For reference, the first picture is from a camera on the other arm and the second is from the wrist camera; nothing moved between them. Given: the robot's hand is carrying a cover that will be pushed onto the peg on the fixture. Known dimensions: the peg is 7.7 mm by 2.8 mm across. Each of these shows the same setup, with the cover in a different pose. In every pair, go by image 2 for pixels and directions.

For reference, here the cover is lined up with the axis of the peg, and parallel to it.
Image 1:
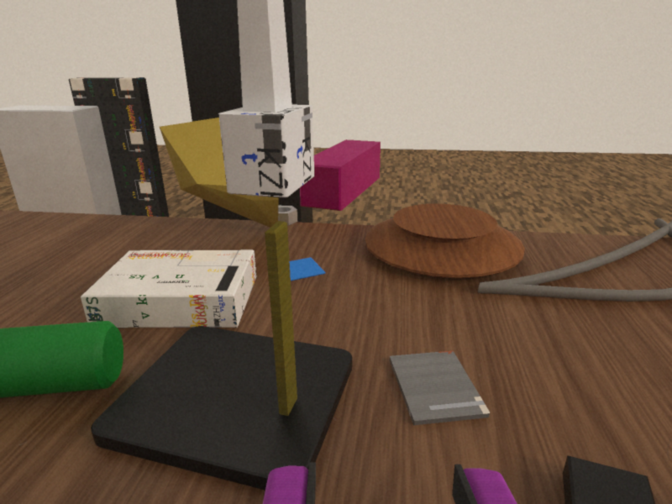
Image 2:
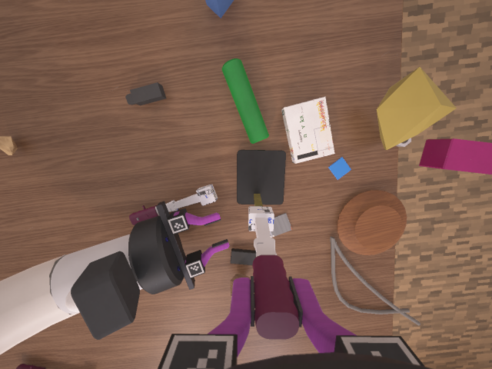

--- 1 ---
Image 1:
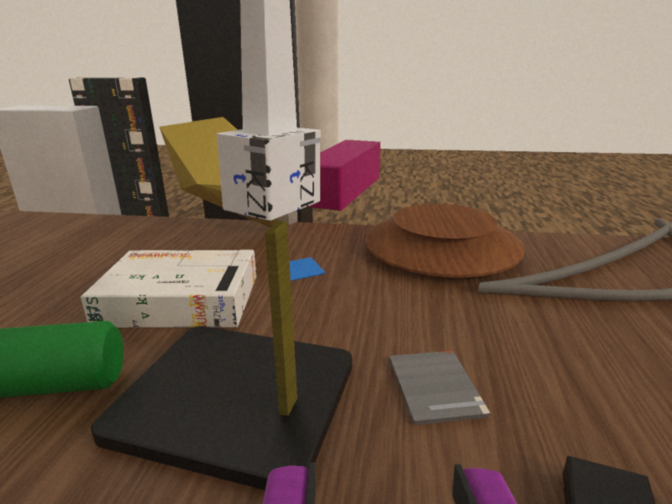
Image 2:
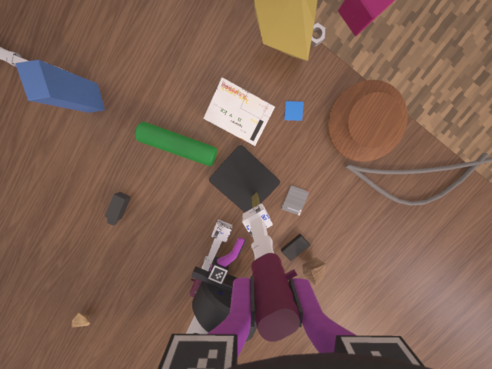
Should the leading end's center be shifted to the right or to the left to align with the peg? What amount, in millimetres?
1 mm right

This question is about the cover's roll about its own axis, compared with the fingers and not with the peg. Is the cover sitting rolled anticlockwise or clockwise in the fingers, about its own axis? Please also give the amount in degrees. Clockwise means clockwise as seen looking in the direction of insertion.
31 deg anticlockwise

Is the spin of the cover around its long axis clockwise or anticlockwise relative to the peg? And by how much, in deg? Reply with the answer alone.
17 deg clockwise

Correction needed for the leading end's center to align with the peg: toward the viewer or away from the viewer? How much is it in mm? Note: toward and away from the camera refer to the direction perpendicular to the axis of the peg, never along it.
1 mm toward

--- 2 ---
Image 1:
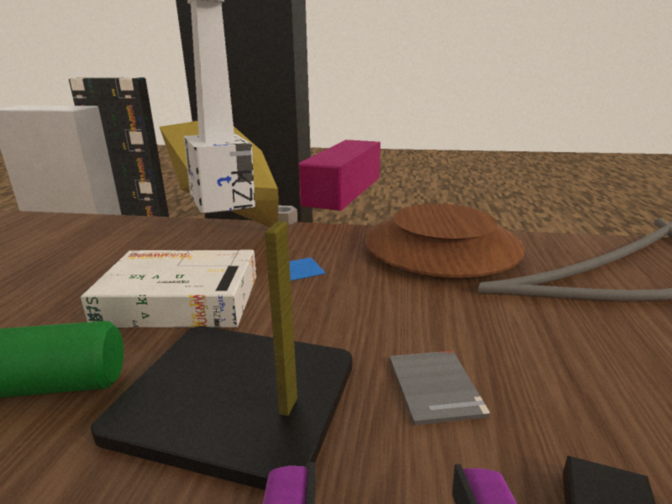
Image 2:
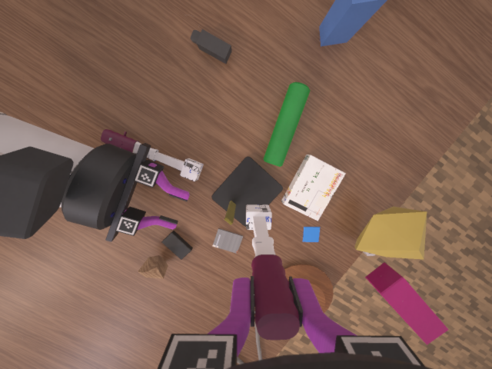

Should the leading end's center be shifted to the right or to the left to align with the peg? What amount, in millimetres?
25 mm left

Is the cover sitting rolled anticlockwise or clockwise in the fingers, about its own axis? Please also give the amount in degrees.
0 deg

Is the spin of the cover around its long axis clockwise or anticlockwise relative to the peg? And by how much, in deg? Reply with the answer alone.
41 deg anticlockwise

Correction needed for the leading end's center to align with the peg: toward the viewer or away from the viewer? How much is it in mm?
9 mm away

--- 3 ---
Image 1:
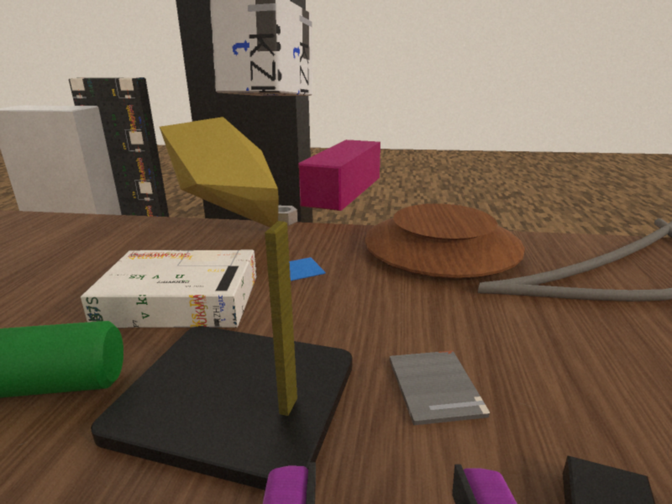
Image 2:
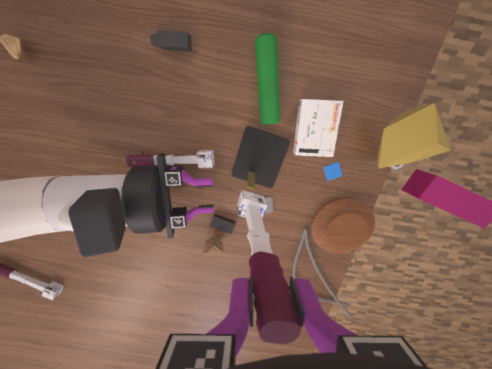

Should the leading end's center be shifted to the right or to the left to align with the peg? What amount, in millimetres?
0 mm

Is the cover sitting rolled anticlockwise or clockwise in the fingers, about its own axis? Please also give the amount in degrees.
18 deg clockwise

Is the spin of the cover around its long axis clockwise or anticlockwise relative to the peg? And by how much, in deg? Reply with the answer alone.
1 deg clockwise

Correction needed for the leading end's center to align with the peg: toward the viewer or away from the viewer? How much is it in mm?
0 mm
